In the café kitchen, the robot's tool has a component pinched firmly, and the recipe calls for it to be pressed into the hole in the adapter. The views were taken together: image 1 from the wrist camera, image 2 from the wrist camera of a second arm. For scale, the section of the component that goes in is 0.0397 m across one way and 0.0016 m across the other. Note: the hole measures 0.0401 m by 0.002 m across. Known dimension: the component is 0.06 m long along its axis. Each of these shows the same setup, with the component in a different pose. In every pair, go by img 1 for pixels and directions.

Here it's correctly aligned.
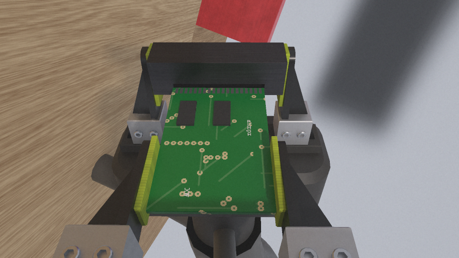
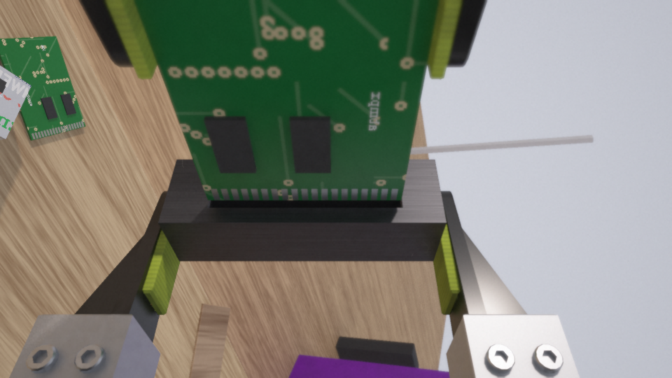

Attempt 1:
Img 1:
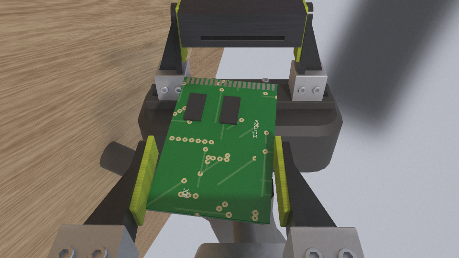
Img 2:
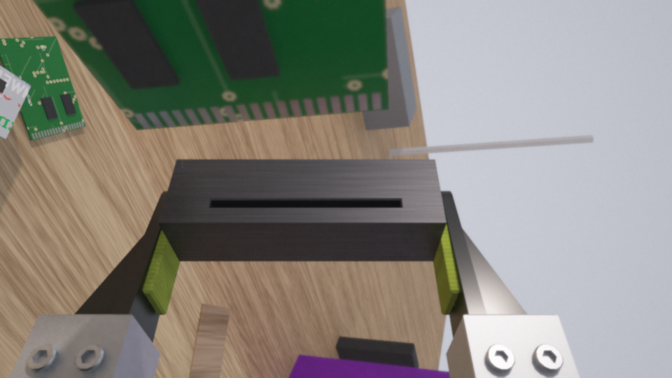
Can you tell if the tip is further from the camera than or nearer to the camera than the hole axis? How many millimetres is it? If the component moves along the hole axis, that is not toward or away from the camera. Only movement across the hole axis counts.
further, 4.0 mm
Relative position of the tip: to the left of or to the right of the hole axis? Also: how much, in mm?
left, 5.4 mm
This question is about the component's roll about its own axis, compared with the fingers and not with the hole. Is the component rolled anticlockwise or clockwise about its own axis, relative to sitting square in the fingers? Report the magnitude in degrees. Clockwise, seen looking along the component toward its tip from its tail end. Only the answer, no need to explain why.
0 degrees
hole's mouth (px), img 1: [242, 38]
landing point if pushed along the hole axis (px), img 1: [231, 46]
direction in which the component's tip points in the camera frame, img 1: [0.13, -0.80, 0.58]

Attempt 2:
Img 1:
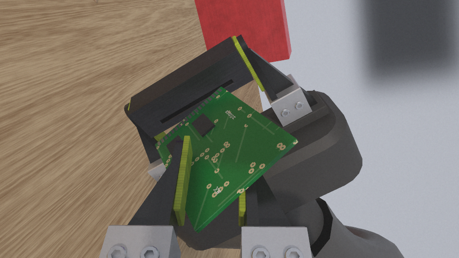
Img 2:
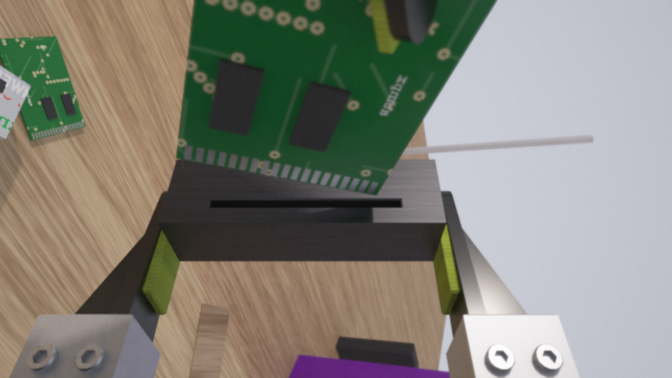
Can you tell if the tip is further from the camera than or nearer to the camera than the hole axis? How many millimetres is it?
further, 1.6 mm
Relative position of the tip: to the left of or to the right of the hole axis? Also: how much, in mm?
left, 3.8 mm
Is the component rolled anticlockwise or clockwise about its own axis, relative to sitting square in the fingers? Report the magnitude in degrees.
anticlockwise, 36 degrees
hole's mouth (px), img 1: [195, 102]
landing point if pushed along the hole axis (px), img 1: [188, 106]
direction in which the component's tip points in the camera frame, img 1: [-0.39, -0.37, 0.84]
